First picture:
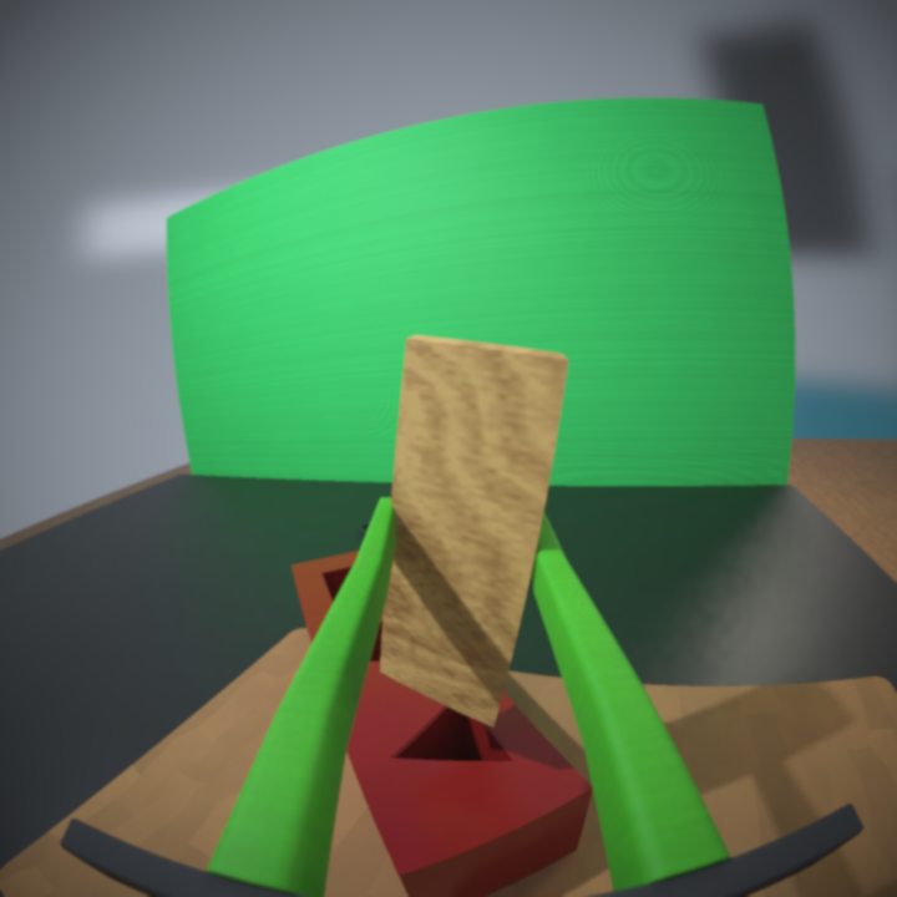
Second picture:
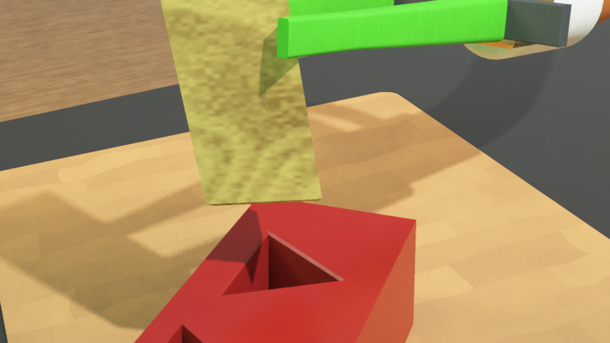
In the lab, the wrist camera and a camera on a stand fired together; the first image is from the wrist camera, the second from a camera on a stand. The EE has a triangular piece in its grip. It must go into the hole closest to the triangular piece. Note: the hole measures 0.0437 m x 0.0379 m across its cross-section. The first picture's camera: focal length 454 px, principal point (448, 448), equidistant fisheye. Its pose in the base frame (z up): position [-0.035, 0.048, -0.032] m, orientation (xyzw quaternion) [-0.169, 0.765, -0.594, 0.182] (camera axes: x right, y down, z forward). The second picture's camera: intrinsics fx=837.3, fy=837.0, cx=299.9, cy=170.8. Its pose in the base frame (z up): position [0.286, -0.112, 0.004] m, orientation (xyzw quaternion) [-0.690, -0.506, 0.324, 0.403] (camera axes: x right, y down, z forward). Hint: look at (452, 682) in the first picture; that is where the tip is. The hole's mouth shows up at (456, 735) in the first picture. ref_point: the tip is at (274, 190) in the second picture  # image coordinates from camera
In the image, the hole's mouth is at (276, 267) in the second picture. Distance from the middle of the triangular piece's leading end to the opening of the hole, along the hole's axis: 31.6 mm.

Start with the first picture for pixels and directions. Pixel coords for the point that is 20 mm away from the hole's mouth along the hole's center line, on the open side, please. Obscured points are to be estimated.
(452, 700)

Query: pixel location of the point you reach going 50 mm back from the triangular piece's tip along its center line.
(472, 557)

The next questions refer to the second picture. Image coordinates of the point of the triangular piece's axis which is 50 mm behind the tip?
(248, 55)

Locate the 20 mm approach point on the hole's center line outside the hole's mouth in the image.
(273, 221)

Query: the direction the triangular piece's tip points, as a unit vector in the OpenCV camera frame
[0.17, 0.93, 0.33]

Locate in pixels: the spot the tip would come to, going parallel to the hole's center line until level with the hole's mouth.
(278, 264)

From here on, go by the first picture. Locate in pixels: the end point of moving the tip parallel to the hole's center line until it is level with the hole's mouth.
(458, 738)

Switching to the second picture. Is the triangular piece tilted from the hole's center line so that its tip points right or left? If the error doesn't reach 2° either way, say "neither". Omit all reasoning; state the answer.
Right

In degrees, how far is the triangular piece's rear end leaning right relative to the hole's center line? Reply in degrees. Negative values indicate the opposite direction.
-6.9

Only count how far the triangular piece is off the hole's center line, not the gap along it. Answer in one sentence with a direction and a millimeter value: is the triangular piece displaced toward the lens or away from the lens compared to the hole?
It is displaced 2.1 mm away from the lens.

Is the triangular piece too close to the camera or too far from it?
Too far

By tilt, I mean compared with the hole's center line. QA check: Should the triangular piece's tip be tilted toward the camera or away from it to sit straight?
The tip should be tilted 8.6° away from the camera.

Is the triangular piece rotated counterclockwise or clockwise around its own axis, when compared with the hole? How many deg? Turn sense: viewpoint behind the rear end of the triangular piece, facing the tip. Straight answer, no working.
Clockwise, 24.7°
